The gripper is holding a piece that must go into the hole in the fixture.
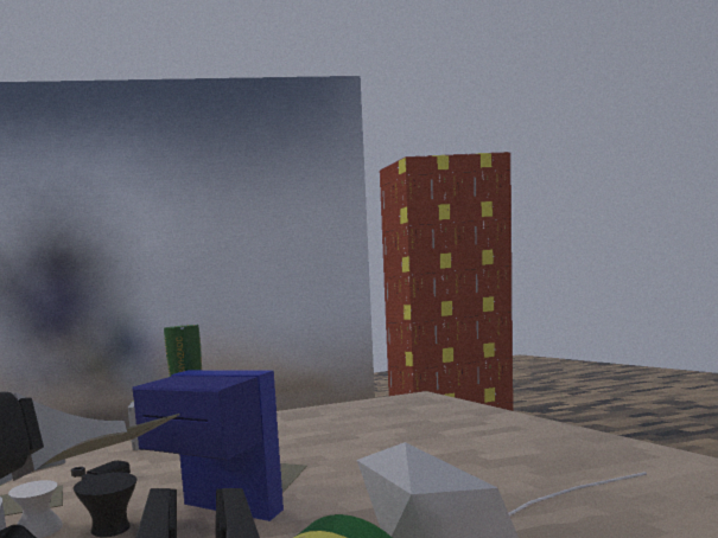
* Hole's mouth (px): [173, 418]
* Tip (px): [155, 426]
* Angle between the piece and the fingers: 10 degrees
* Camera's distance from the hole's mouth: 34.0 cm
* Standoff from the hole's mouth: 14 mm
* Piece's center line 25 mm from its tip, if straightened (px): [129, 436]
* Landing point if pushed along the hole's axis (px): [168, 421]
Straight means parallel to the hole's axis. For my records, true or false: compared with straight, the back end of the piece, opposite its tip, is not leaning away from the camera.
False
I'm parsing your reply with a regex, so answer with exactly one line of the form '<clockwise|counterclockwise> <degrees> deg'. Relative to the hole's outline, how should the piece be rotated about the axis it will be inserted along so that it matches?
clockwise 24 deg
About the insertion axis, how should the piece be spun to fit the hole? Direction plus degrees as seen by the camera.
CW 24°
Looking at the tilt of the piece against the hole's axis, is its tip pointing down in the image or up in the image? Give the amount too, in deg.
4 degrees down
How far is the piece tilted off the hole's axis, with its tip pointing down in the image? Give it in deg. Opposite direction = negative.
4
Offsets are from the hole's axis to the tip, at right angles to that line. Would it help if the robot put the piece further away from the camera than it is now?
No
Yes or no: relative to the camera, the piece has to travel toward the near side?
Yes
